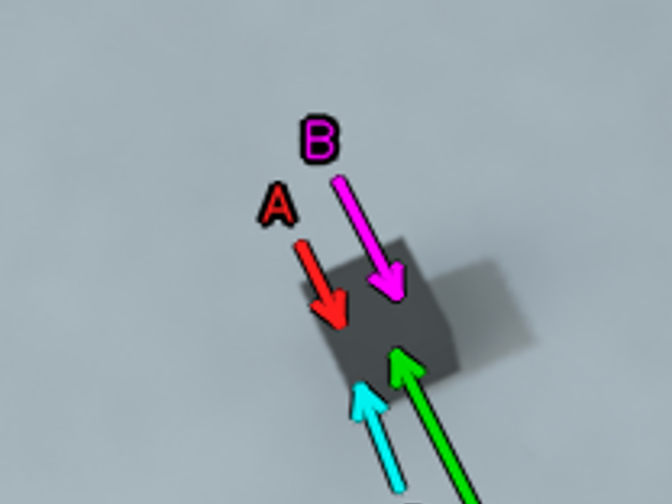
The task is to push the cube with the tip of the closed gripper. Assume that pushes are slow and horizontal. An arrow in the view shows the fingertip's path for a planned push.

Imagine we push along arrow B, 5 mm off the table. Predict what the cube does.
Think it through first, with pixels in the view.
The push goes from [338, 181] to [397, 295].
In the view, it goes mostly down.
The center of mass is at [382, 328]. Projected to the push's height, it's at [386, 340].
The push's line passes right of the center of mass.
Pushing down, right of the center of mass, turns it clockwise.
Answer: It slides, and turns clockwise by about 45° (seen from above).
